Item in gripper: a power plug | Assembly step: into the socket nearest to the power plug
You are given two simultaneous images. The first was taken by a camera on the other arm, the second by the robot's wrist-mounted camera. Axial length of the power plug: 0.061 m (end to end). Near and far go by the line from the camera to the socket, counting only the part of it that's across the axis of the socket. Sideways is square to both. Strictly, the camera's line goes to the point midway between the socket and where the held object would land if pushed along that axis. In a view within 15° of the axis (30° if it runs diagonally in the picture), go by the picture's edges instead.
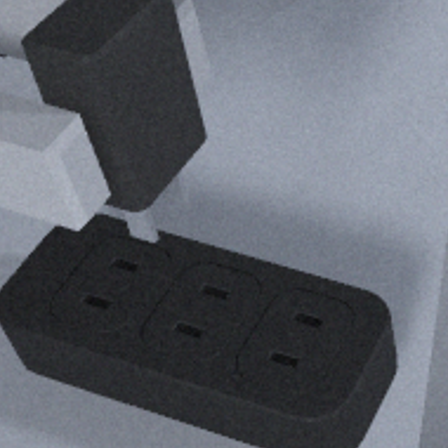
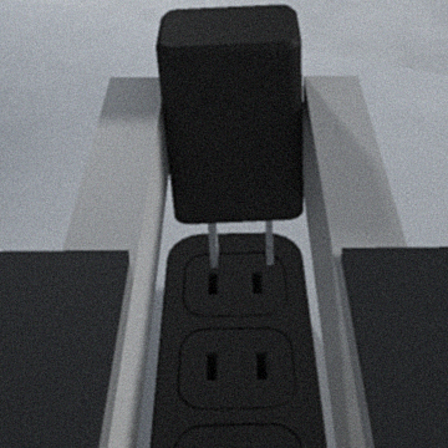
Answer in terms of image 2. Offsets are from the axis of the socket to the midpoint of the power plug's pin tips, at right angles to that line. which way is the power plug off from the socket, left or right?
right
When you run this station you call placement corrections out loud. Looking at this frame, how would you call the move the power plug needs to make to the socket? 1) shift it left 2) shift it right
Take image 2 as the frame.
1
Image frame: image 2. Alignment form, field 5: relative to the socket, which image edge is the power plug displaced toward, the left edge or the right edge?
Right edge
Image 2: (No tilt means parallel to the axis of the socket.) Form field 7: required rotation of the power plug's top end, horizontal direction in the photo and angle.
Right, 3°
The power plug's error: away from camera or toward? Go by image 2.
Toward the camera.
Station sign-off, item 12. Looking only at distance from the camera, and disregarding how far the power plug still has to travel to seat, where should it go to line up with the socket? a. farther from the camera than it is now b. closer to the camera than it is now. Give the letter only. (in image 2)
a
